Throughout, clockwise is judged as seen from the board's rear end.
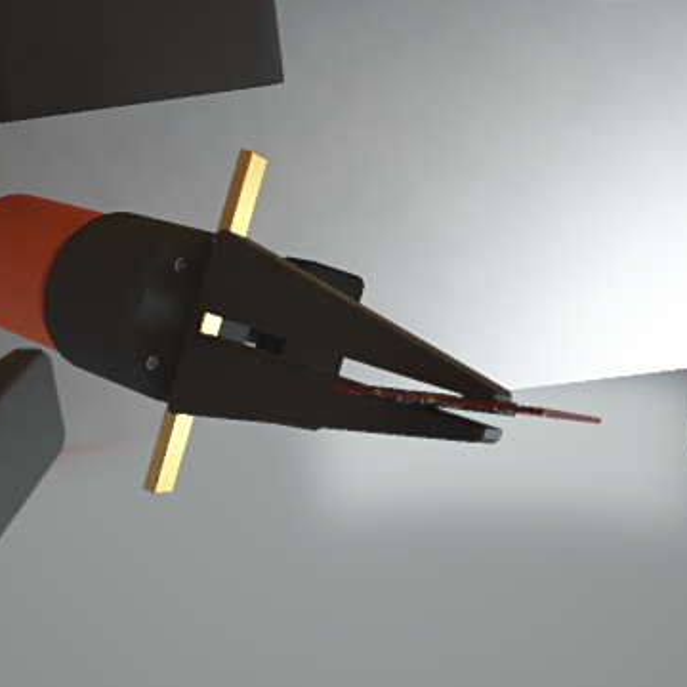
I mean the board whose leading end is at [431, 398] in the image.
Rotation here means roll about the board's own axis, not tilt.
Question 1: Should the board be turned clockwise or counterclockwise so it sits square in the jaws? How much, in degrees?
10° counterclockwise
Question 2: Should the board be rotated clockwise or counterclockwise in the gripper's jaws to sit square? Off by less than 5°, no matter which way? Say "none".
counterclockwise
